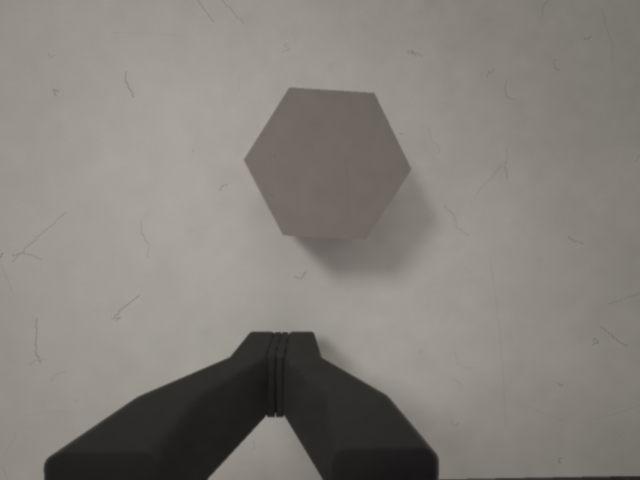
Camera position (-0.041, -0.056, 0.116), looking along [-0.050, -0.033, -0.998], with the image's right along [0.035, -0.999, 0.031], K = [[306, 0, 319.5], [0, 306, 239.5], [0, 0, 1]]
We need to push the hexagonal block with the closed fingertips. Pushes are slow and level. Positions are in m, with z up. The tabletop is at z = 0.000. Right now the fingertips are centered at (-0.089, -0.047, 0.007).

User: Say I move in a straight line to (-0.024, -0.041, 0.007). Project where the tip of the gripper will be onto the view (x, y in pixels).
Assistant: (269, 174)

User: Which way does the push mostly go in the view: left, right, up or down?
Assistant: up

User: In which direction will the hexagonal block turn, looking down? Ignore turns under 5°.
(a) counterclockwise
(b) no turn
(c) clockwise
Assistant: c

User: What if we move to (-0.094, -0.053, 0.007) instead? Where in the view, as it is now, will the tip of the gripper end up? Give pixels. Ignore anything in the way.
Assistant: (297, 371)

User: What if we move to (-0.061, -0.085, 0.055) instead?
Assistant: (445, 329)
